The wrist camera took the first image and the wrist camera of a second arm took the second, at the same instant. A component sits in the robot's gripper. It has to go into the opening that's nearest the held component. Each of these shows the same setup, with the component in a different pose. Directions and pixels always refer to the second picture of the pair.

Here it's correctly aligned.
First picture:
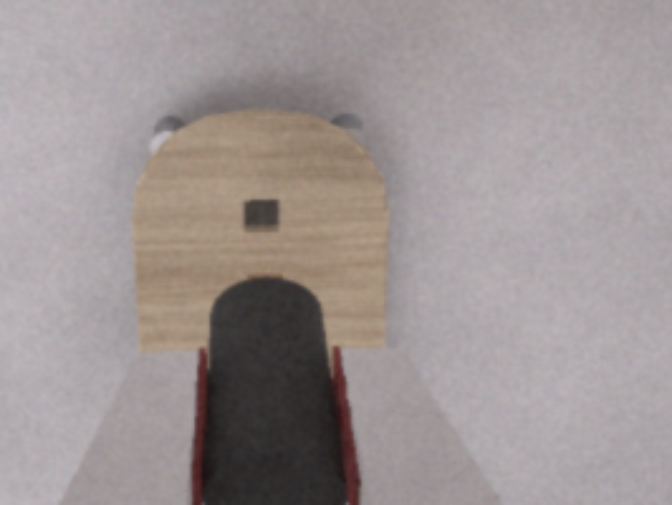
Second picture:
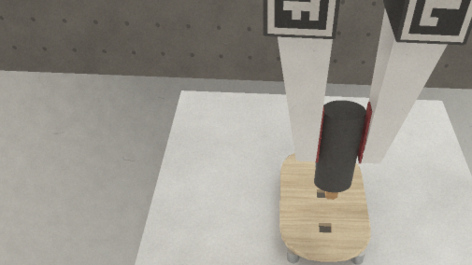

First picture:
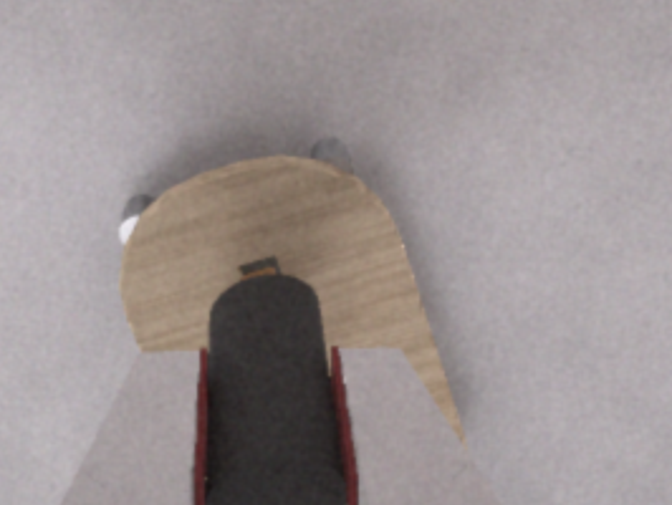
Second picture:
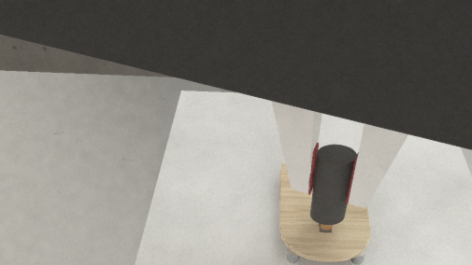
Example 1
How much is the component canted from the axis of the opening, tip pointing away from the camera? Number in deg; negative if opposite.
0
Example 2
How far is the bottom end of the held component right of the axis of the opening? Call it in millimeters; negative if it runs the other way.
0.0
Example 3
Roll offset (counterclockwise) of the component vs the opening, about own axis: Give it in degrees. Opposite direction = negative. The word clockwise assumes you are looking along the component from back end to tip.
0
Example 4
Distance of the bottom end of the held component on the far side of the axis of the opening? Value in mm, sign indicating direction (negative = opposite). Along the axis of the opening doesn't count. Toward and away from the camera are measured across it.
-0.1
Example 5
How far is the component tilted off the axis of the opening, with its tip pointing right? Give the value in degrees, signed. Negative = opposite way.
0
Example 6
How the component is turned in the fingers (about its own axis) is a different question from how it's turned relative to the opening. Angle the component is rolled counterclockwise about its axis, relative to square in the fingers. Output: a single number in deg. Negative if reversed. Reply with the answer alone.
17
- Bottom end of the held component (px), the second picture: (325, 227)
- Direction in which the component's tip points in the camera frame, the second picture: [-0.05, 0.64, 0.77]

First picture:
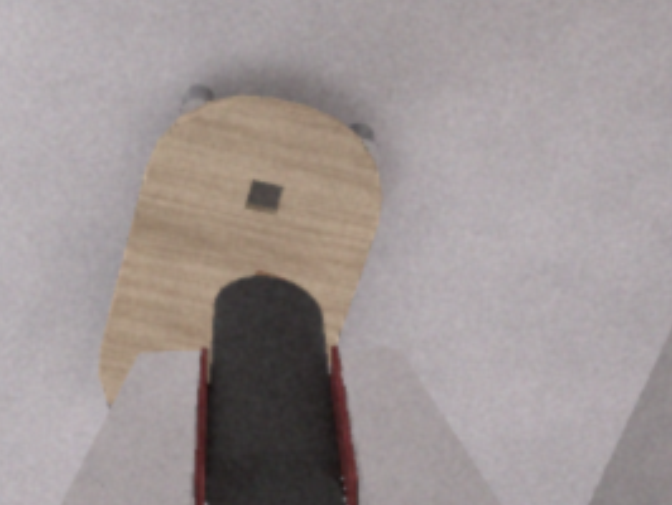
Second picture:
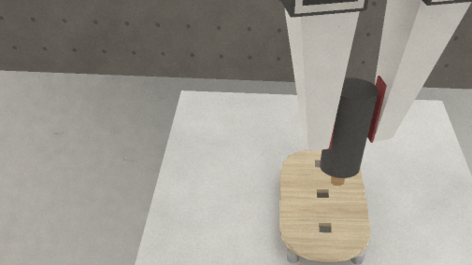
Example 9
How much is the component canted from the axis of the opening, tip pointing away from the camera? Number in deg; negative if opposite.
1
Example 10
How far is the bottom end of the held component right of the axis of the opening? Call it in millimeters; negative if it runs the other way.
1.4
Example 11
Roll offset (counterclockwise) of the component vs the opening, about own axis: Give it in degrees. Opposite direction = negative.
-5
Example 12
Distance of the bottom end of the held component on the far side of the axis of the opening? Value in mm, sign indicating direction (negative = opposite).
-2.6
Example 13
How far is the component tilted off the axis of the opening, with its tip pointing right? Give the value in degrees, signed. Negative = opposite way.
-1
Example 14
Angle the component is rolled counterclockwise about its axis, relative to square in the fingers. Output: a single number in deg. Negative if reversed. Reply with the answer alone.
-20
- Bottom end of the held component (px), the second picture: (336, 183)
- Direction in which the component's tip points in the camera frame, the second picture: [-0.06, 0.62, 0.78]

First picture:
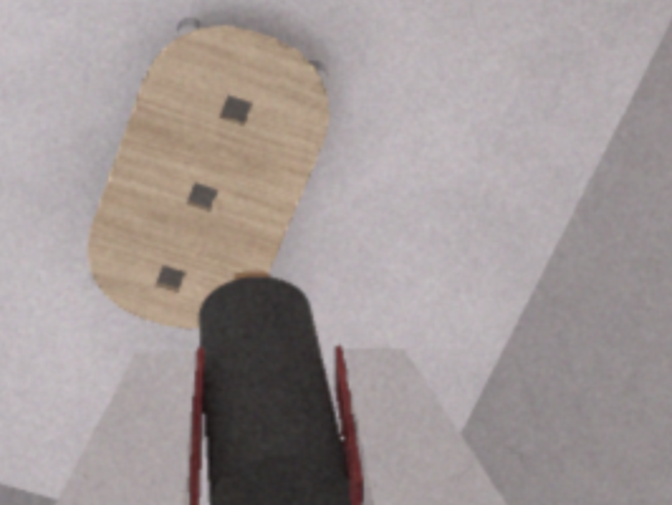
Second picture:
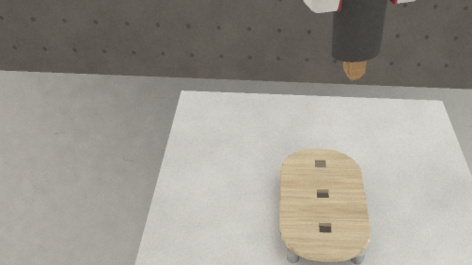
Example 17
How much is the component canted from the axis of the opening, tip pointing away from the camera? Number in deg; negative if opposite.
1
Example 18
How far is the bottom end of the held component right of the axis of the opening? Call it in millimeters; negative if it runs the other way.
1.0
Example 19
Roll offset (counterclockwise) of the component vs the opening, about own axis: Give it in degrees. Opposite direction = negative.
21
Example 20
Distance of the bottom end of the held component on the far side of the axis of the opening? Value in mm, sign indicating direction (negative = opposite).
-4.7
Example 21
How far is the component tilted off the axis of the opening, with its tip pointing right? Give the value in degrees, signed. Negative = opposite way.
4
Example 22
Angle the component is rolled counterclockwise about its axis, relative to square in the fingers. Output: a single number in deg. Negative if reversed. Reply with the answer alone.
0
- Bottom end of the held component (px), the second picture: (353, 77)
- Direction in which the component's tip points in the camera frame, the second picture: [0.02, 0.64, 0.77]

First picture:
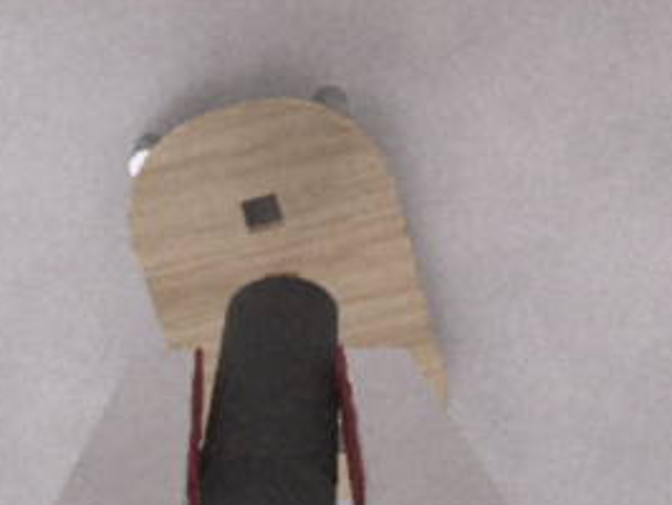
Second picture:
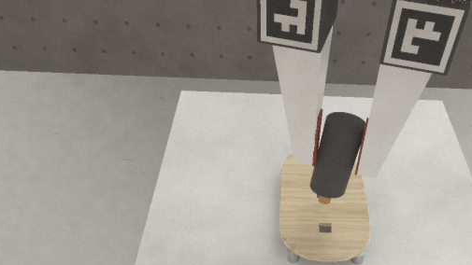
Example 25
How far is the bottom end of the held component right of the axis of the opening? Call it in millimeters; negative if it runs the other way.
-2.3
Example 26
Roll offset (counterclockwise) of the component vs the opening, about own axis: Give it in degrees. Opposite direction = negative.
-8
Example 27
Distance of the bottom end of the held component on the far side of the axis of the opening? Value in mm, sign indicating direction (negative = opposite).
4.0
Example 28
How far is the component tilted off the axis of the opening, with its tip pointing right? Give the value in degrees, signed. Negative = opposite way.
-5
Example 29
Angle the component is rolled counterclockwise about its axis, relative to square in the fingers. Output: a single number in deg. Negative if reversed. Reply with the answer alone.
7
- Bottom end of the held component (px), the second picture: (323, 201)
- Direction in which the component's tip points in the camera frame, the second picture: [-0.15, 0.62, 0.77]
